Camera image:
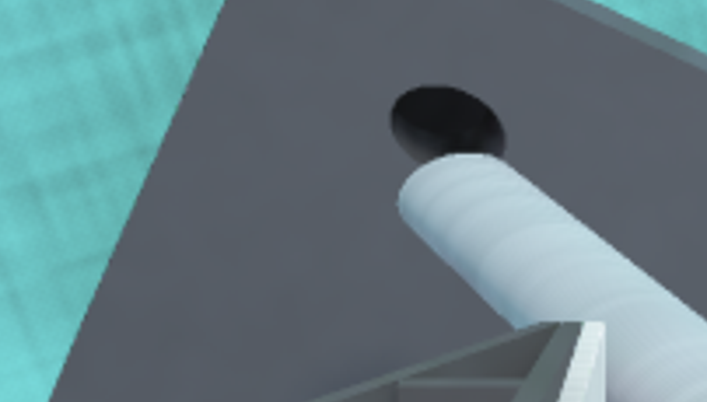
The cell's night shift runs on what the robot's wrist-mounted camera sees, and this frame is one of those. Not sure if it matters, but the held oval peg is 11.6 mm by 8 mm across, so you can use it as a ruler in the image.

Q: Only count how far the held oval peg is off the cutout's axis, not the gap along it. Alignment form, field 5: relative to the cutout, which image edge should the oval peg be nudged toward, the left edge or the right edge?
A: Right edge
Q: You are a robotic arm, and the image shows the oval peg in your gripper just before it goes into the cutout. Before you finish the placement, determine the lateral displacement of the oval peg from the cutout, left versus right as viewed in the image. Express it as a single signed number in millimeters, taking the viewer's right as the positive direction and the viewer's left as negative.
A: -0.9 mm
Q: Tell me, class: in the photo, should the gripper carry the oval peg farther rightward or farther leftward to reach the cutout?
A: It should carry it farther rightward.
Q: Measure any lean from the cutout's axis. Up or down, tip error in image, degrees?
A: Up 6.7°
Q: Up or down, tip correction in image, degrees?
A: Down 6.7°
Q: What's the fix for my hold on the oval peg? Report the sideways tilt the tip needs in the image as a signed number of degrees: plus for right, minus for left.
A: 16.8°
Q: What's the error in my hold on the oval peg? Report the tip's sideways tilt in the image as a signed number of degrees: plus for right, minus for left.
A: -16.8°
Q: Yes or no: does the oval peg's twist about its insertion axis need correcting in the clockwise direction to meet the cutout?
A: Yes
